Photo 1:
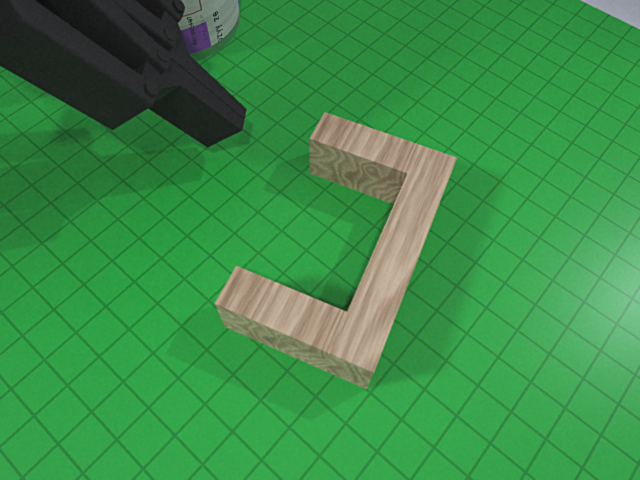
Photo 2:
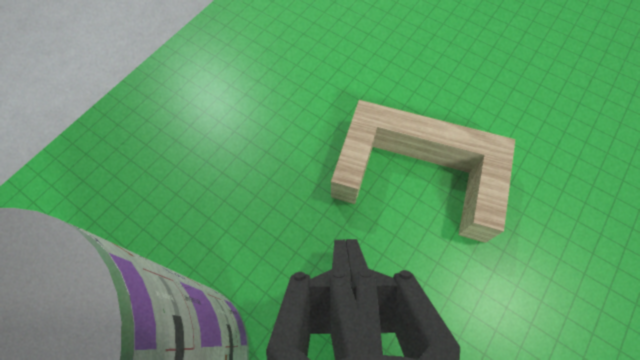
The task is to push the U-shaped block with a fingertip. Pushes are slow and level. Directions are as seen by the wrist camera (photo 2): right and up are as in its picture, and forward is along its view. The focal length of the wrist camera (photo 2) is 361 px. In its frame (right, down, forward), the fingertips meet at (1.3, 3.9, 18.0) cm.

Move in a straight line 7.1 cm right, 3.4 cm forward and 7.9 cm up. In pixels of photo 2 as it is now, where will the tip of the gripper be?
(461, 112)

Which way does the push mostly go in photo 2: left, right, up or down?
up

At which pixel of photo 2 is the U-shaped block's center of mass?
(422, 158)

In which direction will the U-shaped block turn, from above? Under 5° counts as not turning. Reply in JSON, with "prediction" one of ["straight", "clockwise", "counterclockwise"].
{"prediction": "straight"}
